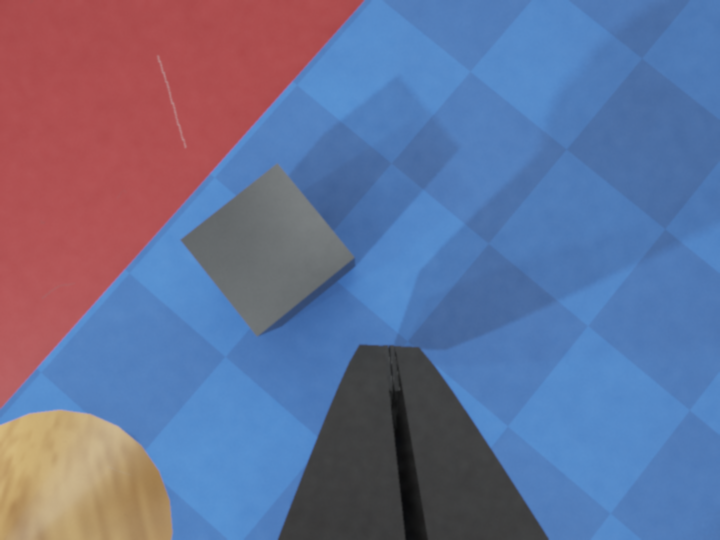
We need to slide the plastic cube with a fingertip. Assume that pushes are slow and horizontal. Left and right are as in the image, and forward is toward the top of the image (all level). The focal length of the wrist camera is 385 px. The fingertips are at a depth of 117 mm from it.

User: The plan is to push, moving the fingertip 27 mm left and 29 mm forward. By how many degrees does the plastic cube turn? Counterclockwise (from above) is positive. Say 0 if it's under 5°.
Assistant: 0

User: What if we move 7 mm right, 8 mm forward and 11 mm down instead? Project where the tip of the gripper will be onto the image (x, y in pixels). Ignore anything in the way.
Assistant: (404, 339)

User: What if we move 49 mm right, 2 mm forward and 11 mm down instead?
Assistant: (530, 356)
